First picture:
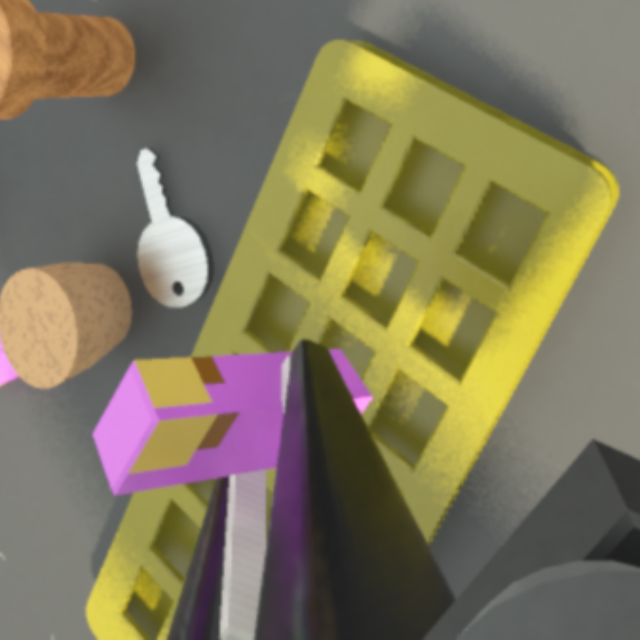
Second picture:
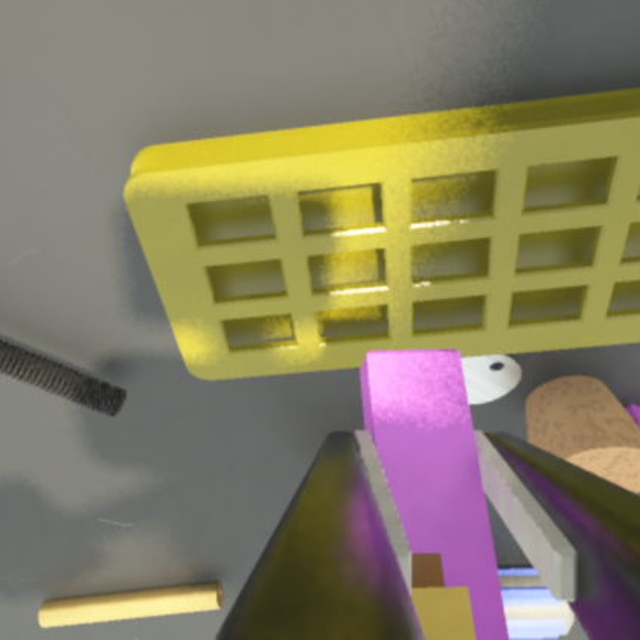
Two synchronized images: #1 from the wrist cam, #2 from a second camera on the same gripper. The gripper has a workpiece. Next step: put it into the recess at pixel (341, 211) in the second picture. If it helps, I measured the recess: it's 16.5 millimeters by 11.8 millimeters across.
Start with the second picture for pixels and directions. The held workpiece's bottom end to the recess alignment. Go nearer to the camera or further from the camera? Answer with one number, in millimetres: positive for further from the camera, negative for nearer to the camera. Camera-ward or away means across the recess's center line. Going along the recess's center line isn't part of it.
-5.7
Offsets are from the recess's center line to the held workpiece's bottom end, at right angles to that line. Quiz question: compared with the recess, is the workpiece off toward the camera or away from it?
Away from it
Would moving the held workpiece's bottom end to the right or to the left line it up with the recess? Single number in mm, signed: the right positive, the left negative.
-7.4
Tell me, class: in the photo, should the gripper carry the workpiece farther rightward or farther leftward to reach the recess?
It should carry it farther leftward.
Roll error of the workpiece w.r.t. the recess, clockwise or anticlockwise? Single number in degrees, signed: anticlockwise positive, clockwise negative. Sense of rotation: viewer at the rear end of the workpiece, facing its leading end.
-7.7
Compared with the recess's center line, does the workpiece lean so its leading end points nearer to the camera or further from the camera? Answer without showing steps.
Nearer
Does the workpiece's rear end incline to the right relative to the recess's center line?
No
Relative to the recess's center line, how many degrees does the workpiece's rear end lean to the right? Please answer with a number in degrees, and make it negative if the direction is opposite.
-3.0
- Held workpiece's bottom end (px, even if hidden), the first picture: (337, 403)
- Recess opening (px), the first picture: (450, 330)
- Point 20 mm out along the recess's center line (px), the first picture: (410, 362)
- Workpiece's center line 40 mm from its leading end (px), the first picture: (128, 426)
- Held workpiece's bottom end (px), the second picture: (407, 357)
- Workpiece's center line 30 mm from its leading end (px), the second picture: (435, 575)
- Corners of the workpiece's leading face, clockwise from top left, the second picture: (369, 350), (454, 349), (442, 364), (363, 366)
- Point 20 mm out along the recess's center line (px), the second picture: (350, 285)
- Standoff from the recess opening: 32.1 mm
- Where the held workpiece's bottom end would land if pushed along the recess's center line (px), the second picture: (381, 227)
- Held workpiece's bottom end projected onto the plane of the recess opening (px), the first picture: (411, 346)
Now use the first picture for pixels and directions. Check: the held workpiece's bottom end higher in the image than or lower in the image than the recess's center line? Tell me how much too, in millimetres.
Lower, 4.7 mm
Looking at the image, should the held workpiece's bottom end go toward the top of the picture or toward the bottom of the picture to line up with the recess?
Up
